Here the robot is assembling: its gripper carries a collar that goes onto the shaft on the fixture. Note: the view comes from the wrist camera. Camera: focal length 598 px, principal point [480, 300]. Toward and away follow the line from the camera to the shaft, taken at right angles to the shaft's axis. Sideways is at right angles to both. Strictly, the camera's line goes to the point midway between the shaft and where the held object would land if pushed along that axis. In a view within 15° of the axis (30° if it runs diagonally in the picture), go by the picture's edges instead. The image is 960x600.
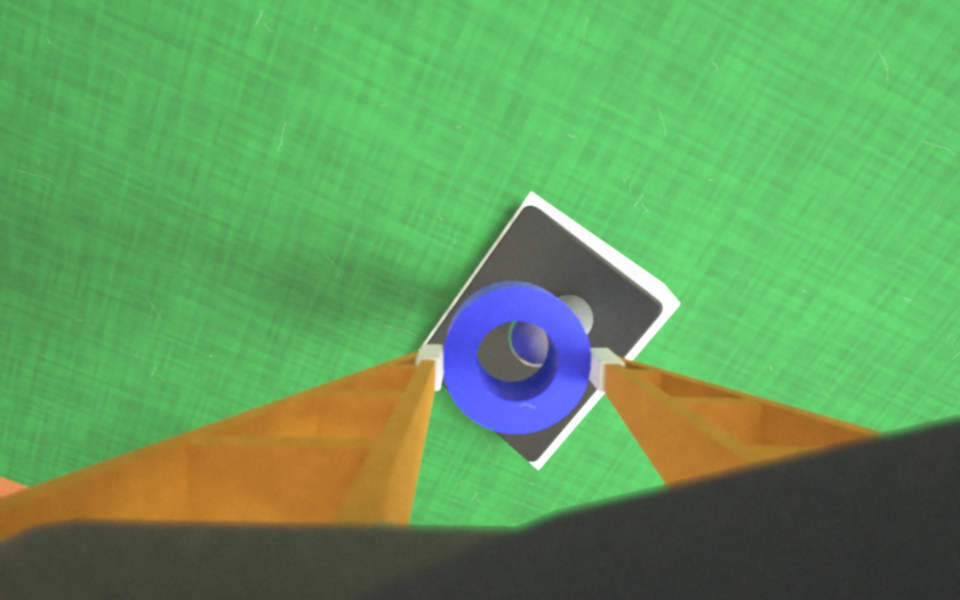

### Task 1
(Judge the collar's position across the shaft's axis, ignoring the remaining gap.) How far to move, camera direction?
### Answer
4.6 mm toward the camera.
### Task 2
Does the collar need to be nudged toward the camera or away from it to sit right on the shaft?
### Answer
Toward it
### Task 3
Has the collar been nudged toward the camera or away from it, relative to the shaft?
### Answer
Away from it
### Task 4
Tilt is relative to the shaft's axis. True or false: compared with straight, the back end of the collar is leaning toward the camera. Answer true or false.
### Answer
true
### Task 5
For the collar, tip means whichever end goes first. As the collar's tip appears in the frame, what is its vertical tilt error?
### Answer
Tip tilted up
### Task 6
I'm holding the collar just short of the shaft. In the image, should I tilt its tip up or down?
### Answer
Down
